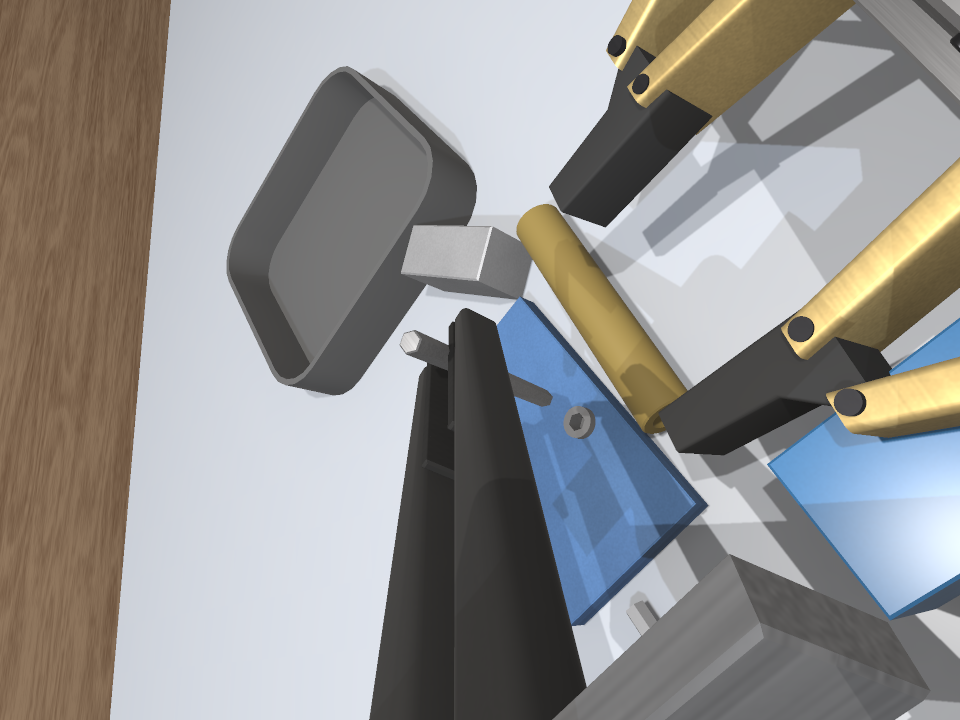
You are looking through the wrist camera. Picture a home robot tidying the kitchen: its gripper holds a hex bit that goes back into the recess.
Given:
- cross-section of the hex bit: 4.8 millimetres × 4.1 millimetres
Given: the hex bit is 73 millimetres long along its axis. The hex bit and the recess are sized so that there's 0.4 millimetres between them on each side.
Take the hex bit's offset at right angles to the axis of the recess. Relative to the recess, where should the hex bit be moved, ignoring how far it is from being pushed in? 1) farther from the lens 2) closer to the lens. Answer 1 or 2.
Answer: 1
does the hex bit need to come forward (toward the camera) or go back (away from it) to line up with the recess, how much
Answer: back, 1.0 mm
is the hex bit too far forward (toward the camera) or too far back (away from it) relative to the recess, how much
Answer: too far forward, 1.0 mm
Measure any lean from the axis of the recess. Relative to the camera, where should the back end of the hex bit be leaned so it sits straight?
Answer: Away from the camera
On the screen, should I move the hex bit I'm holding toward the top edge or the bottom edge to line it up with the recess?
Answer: bottom
